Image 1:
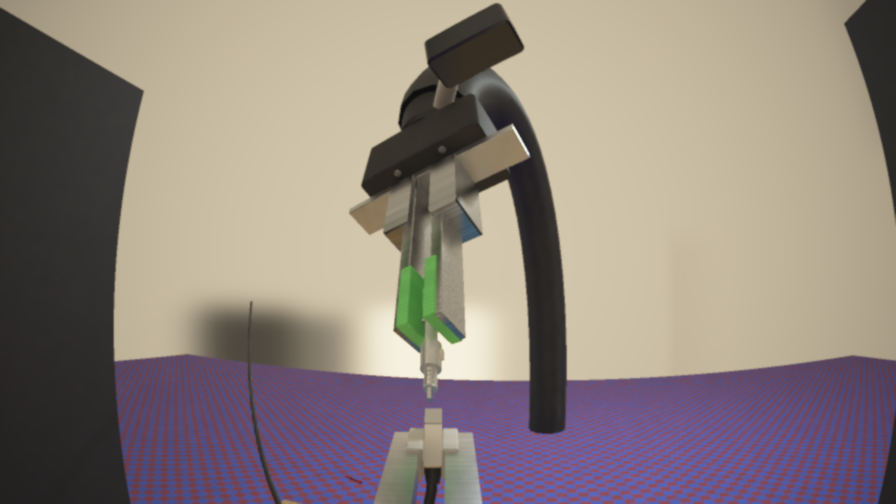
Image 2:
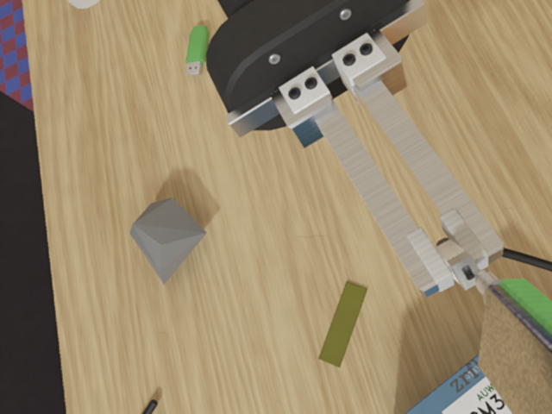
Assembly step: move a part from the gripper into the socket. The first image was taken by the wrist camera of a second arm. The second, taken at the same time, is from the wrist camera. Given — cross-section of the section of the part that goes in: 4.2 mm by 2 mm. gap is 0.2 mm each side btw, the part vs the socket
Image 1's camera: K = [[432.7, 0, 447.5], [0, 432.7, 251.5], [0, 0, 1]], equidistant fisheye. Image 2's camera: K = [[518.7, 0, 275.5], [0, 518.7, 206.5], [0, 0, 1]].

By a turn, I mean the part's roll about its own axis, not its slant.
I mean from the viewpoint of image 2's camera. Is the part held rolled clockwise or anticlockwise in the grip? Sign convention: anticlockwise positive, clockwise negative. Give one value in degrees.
24
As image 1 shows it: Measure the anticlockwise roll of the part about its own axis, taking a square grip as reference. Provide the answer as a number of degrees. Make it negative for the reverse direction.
-24
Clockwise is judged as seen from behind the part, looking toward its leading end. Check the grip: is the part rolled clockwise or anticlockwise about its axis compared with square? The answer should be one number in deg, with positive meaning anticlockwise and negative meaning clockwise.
24
